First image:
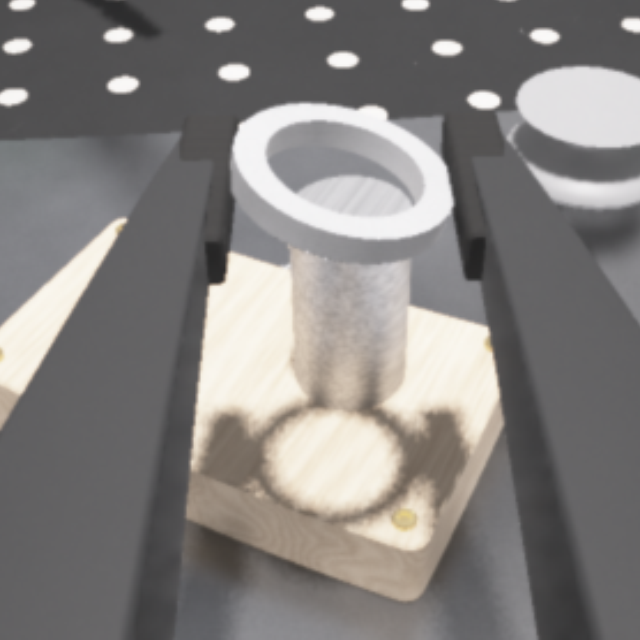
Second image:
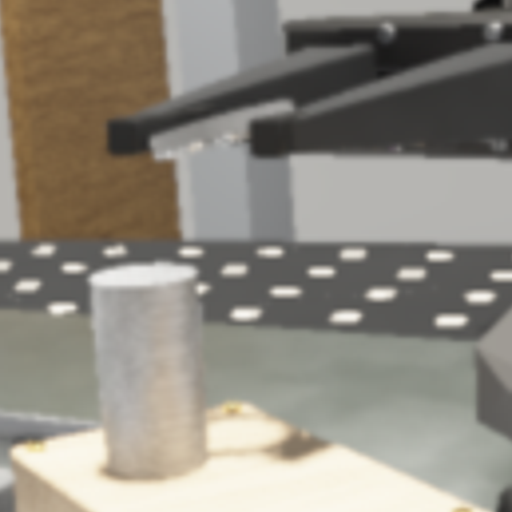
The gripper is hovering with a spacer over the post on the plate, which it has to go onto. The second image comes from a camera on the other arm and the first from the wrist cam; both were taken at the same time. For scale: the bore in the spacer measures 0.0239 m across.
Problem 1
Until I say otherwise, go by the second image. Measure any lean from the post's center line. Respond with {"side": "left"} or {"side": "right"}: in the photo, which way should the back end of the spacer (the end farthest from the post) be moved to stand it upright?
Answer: {"side": "right"}
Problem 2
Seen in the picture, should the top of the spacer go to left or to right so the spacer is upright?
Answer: right
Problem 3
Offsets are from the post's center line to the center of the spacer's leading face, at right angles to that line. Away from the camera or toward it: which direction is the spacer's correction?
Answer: Toward the camera.
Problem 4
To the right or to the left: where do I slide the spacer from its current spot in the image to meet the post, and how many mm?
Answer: To the left, 20.3 mm
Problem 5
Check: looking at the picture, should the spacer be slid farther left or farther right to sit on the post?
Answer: Farther left
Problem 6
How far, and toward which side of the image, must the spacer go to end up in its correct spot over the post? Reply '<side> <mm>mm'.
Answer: left 20.3mm
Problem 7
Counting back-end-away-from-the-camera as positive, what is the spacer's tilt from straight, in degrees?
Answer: 8.9 degrees
